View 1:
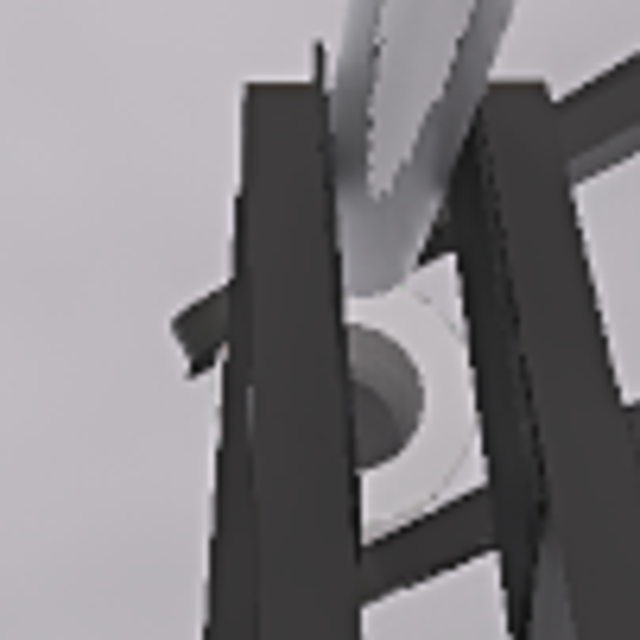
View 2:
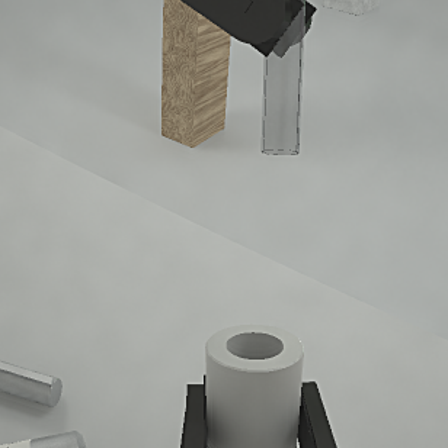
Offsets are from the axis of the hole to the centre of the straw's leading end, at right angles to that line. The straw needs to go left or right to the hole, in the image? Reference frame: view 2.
Left
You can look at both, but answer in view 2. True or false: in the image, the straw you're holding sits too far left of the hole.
False
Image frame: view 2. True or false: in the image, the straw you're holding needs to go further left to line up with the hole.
True
